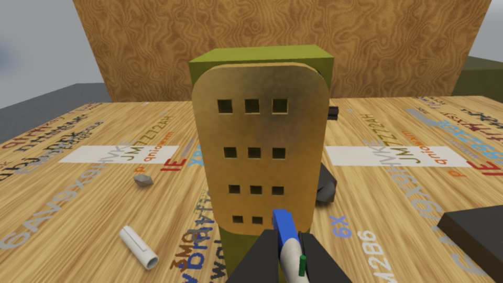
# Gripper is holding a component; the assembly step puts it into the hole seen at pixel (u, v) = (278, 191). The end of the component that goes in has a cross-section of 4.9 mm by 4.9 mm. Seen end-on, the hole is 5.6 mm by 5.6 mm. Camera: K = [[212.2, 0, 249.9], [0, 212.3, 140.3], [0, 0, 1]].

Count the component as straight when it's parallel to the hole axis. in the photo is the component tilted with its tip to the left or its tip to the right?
left

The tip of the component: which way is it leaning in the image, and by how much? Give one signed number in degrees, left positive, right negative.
8°

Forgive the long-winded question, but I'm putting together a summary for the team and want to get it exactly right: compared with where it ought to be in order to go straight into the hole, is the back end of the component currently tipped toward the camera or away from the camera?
Toward

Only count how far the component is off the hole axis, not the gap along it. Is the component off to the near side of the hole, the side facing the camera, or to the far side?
near

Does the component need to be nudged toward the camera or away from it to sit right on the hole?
Away from it
